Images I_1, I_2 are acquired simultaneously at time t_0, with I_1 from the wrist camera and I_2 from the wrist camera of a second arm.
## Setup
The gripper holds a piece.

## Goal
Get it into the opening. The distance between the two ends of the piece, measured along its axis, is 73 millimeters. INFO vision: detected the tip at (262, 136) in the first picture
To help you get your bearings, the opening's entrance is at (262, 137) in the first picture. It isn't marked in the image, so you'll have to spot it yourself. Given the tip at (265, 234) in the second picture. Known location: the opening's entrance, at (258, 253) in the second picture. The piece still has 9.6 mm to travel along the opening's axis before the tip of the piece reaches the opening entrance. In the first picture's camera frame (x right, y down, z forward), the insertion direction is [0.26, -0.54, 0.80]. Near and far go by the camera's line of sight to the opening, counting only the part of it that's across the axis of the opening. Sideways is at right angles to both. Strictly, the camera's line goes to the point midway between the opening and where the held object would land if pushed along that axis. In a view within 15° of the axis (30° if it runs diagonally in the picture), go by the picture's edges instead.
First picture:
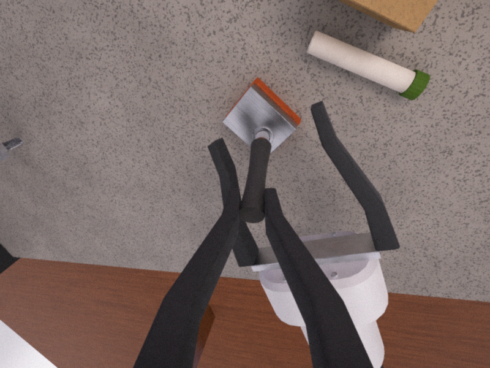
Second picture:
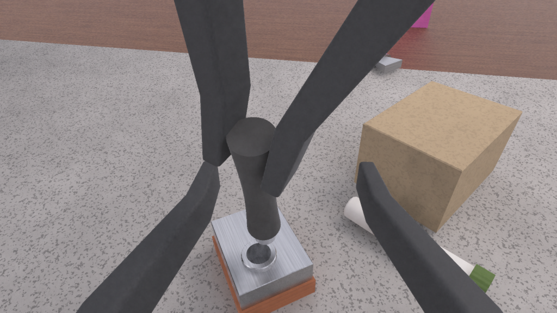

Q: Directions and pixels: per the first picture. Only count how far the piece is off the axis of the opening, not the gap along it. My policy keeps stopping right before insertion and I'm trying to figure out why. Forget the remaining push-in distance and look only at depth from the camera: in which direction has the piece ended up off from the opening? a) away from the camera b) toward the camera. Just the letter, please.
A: b
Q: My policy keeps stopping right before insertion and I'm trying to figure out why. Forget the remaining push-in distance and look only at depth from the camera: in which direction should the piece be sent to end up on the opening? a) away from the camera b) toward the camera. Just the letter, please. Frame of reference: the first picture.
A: a
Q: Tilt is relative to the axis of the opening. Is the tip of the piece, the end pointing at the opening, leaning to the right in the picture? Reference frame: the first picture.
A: No
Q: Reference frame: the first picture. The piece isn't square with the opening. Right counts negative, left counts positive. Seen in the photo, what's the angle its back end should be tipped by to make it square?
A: 11.6°
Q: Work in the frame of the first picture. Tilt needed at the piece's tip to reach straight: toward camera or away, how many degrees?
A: Away, 9.4°
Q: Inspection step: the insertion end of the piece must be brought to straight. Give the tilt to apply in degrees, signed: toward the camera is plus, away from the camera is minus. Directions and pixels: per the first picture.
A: -9.4°
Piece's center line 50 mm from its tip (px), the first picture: (255, 185)
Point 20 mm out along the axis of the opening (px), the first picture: (257, 148)
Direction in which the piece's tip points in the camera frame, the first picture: [0.13, -0.73, 0.67]
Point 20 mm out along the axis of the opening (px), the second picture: (255, 226)
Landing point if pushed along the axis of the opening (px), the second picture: (266, 246)
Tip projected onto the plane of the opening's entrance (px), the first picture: (264, 132)
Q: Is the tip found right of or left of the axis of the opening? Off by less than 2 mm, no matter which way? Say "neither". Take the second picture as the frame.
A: Right
